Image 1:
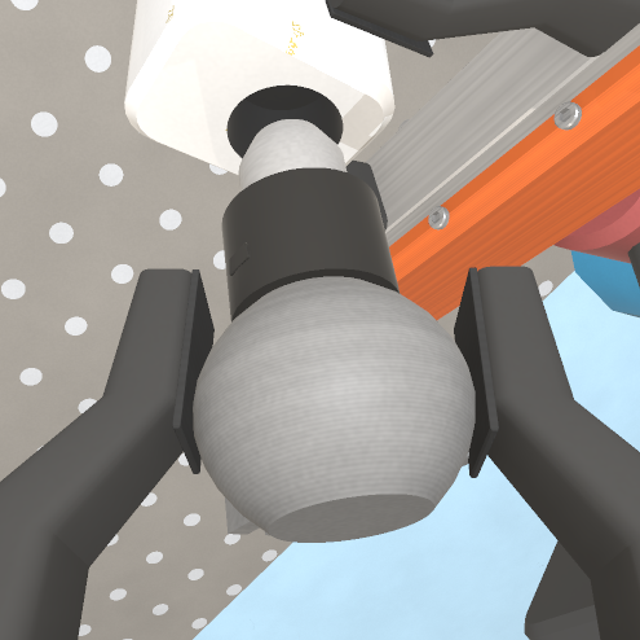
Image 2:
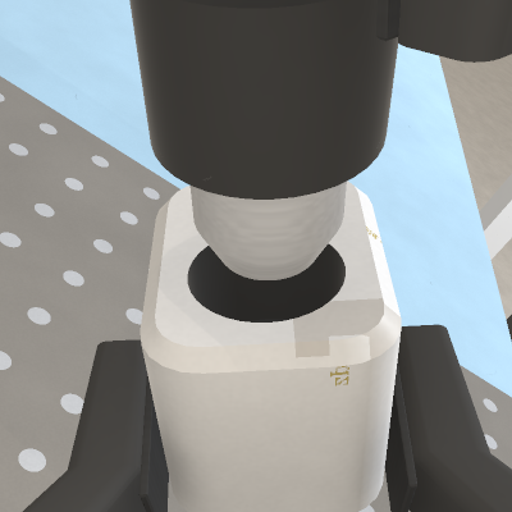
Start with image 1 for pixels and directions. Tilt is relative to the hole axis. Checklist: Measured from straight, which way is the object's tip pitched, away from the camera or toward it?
The tip is pitched 2° toward the camera.
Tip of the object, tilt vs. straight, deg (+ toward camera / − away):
2°
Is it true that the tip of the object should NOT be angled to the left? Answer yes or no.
yes
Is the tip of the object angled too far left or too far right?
Too far left
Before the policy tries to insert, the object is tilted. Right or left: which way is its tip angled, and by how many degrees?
Left, 5 degrees
